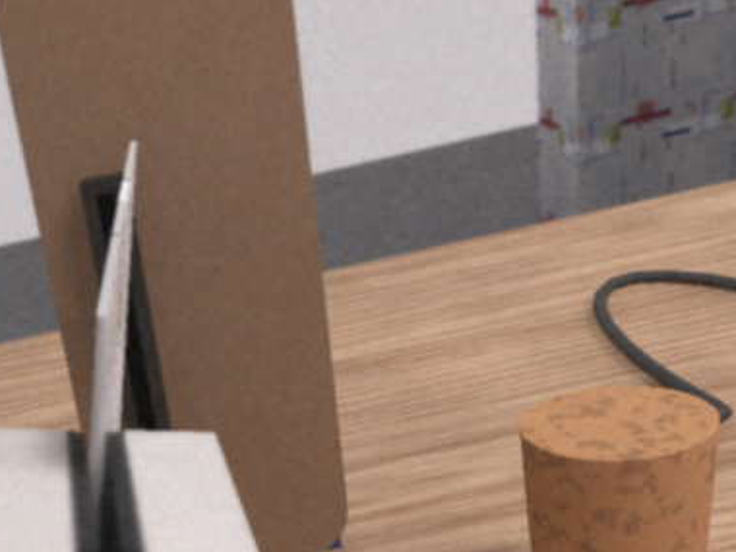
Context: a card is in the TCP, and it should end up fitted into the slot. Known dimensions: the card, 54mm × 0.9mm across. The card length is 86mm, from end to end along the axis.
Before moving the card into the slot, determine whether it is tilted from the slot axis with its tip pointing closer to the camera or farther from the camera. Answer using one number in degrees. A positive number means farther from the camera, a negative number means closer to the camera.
1

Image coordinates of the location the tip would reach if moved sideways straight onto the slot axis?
(132, 367)

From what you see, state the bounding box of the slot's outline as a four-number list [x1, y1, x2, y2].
[95, 192, 168, 501]

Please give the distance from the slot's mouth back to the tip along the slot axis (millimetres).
5.5

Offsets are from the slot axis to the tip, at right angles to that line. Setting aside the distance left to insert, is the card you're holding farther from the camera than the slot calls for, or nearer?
Nearer

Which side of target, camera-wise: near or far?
Near.

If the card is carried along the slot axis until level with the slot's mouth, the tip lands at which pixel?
(125, 300)

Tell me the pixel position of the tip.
(123, 310)

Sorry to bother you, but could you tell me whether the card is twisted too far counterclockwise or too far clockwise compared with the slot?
Clockwise

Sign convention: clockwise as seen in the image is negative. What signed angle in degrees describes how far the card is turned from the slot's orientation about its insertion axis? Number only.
-13

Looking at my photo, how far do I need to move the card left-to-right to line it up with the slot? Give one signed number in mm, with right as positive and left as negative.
+3.1 mm

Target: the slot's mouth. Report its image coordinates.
(134, 356)

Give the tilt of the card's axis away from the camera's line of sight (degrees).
18

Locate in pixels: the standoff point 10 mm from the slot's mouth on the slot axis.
(130, 377)

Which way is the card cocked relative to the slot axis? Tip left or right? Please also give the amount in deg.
1° left

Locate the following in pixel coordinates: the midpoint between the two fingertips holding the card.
(90, 519)
